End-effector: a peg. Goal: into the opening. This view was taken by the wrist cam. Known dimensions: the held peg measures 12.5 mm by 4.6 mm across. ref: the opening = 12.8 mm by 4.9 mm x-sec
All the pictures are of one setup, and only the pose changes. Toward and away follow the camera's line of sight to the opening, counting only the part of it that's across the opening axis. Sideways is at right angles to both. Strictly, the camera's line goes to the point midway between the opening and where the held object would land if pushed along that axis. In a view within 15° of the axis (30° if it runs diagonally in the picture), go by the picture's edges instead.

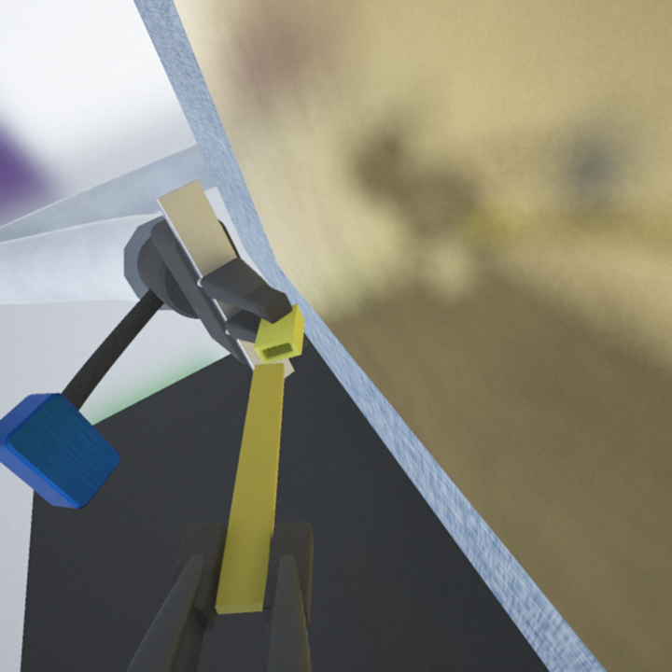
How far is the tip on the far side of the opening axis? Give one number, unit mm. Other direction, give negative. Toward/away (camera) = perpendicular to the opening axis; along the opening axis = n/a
5.3
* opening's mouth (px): x=277, y=351
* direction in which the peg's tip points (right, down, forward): [-0.06, -0.57, 0.82]
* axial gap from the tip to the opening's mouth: 5.6 mm

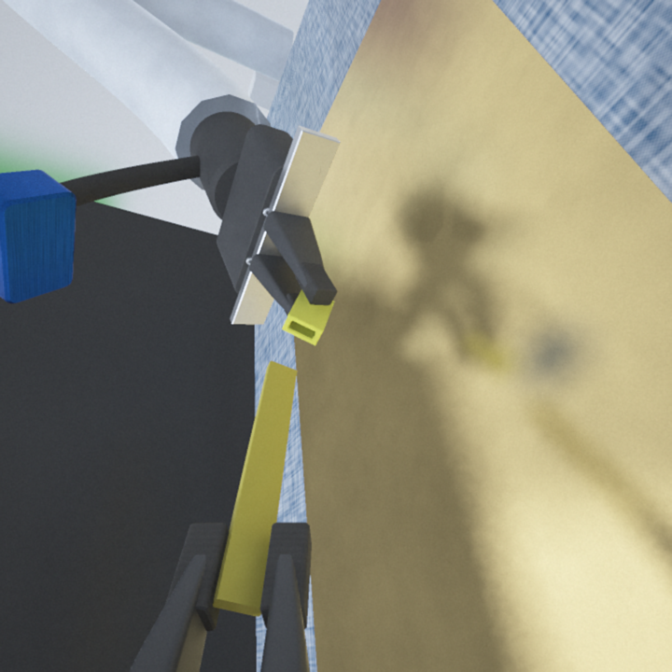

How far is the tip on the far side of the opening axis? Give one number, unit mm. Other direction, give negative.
3.8
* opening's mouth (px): x=302, y=330
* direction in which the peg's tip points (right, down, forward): [0.01, -0.56, 0.83]
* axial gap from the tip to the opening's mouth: 25.8 mm

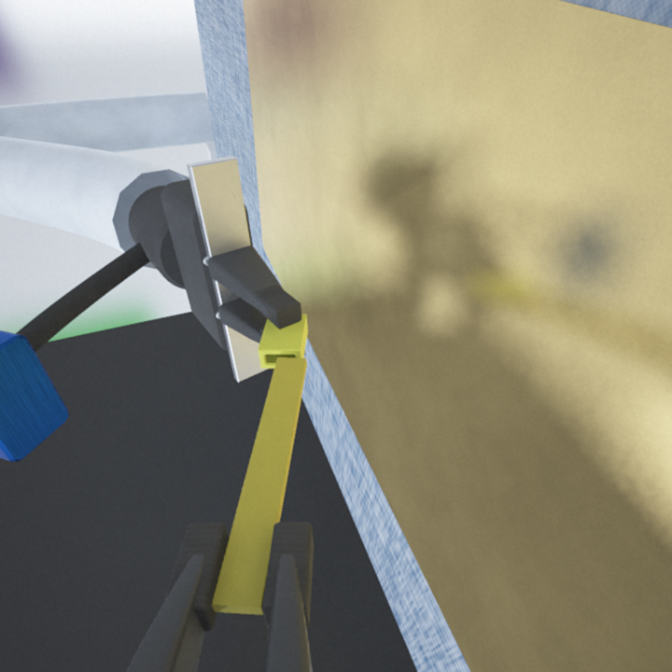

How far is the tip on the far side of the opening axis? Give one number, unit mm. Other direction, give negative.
-1.2
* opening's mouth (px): x=280, y=359
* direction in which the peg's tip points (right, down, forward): [0.06, -0.61, 0.79]
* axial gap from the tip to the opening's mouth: 1.4 mm

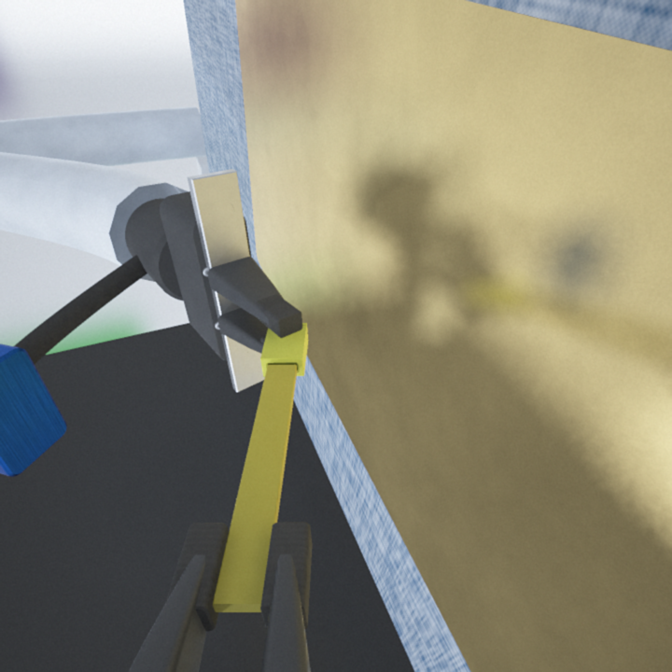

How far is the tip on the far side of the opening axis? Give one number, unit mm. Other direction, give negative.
0.0
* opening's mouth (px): x=282, y=368
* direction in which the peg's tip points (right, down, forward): [0.01, -0.56, 0.83]
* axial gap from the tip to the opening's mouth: 0.7 mm

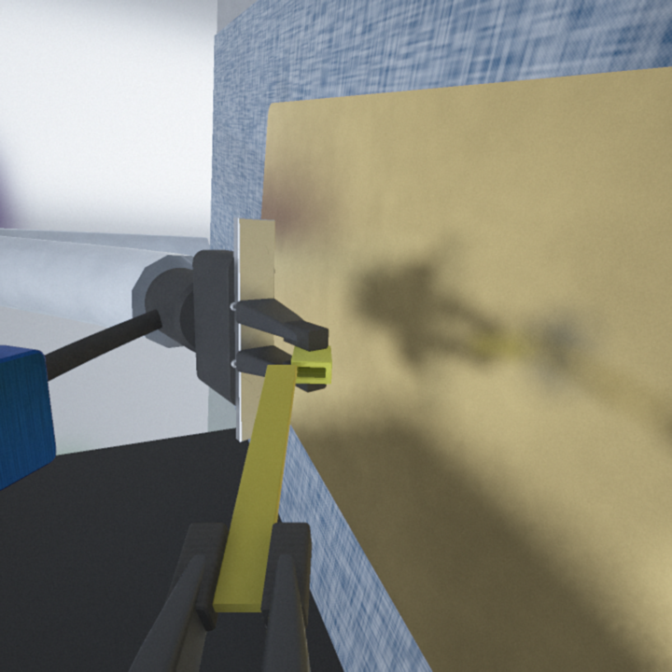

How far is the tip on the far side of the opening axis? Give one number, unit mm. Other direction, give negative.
-0.5
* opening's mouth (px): x=311, y=372
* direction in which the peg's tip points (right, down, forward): [0.01, -0.56, 0.83]
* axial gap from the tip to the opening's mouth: 2.7 mm

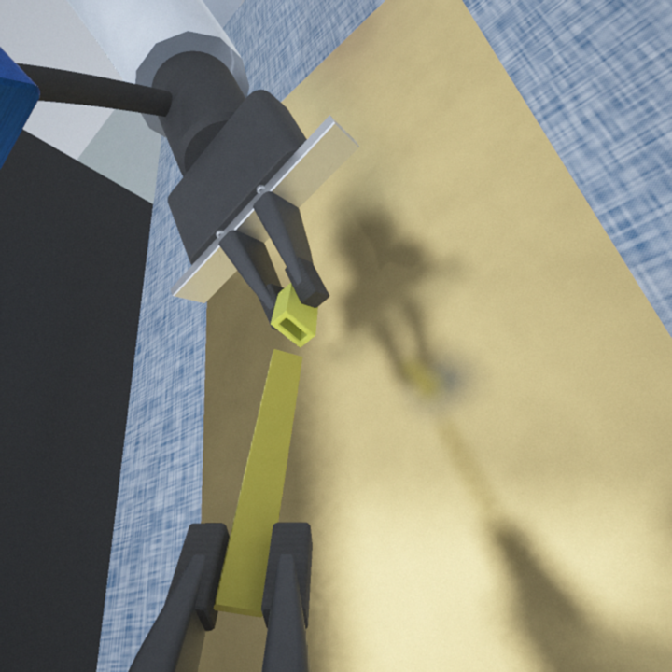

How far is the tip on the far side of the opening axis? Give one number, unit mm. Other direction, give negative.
3.6
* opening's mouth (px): x=293, y=330
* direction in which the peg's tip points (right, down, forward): [0.04, -0.64, 0.77]
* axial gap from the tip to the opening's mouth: 15.1 mm

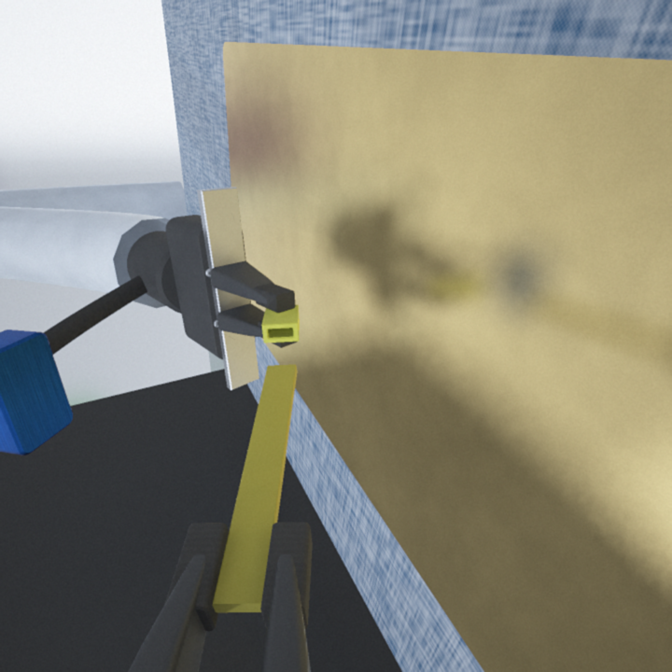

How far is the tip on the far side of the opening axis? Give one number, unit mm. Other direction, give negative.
0.9
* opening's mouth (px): x=280, y=333
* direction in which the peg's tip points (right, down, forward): [0.01, -0.56, 0.83]
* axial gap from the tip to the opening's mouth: 36.3 mm
